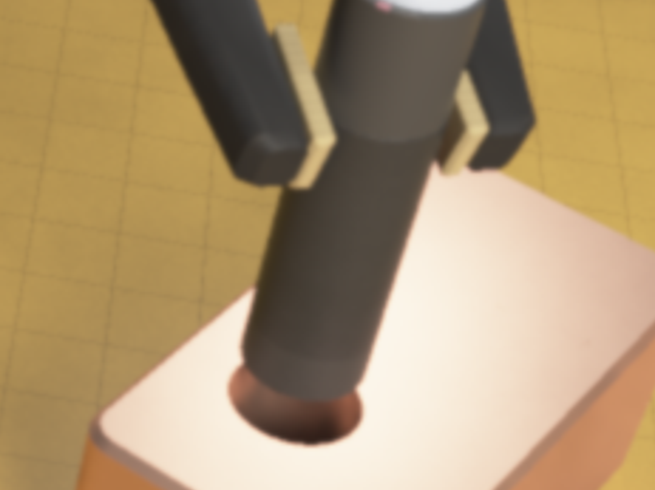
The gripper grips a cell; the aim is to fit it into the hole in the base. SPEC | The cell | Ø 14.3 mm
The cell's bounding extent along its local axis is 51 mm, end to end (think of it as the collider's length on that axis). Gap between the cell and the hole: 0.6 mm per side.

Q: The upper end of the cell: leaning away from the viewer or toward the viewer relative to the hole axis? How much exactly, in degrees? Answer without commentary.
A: 0°

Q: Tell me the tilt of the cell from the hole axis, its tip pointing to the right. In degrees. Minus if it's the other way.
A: 0

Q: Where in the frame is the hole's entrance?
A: (295, 398)

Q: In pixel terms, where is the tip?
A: (302, 359)

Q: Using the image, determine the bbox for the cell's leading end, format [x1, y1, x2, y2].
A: [238, 317, 366, 403]

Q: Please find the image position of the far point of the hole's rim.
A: (307, 356)

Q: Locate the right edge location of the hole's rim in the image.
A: (363, 418)

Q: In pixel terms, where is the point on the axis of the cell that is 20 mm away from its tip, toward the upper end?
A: (343, 218)

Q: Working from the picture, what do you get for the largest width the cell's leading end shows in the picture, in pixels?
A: 131

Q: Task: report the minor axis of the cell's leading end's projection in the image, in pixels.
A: 82

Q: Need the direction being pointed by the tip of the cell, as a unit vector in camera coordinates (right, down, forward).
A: [-0.09, 0.73, 0.68]

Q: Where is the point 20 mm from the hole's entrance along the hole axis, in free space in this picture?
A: (336, 261)

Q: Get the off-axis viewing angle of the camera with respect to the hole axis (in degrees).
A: 50

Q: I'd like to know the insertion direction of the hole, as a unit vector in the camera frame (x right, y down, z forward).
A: [-0.09, 0.73, 0.68]

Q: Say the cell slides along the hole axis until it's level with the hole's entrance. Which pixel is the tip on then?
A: (290, 398)

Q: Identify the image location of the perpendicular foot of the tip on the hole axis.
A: (306, 360)

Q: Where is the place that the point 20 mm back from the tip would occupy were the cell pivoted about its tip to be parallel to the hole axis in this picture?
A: (343, 218)
